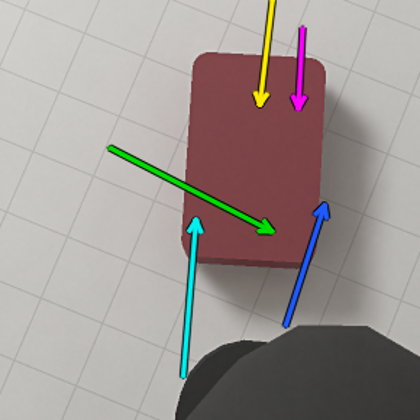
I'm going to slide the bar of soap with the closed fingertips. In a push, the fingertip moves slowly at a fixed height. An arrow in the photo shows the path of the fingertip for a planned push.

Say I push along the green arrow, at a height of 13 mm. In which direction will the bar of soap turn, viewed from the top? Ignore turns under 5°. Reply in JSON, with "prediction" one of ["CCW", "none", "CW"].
{"prediction": "CCW"}
